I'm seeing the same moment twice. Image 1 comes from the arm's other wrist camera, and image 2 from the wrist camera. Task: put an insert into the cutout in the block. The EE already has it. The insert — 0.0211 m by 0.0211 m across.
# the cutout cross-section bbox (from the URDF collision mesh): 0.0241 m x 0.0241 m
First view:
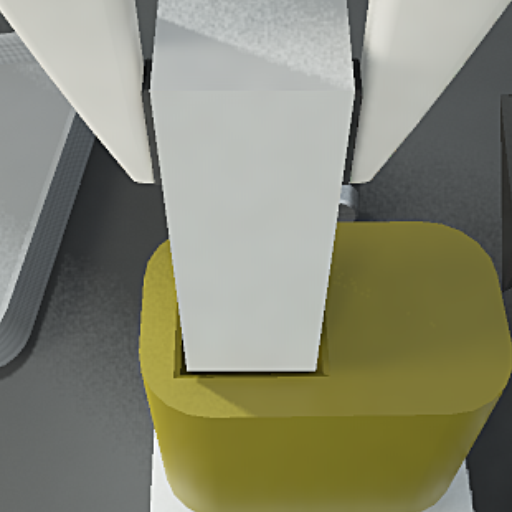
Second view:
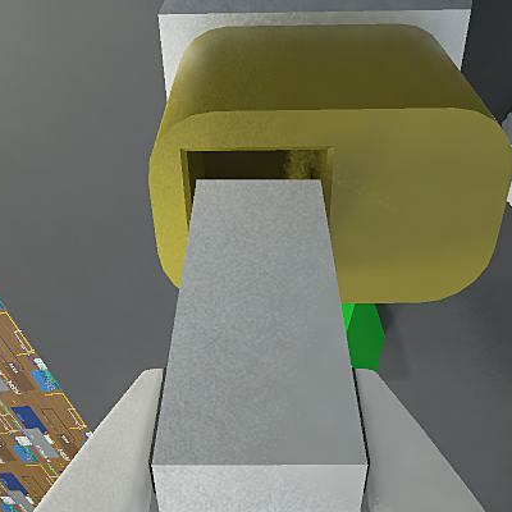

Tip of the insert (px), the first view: [251, 315]
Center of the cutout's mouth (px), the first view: [250, 310]
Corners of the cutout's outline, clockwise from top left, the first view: [183, 255], [315, 253], [323, 371], [179, 372]
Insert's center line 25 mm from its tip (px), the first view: [251, 226]
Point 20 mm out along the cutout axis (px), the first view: [250, 242]
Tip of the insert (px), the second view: [258, 233]
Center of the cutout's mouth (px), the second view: [258, 215]
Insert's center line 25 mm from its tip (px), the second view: [258, 318]
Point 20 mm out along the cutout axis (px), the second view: [258, 278]
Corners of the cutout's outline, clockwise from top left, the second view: [186, 153], [328, 151], [321, 269], [196, 271]
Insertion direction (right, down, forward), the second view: [0.00, -0.63, 0.77]
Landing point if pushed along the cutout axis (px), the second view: [258, 227]
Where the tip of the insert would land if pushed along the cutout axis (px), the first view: [251, 322]
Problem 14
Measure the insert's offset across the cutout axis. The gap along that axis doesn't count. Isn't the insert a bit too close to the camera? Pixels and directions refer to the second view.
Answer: No
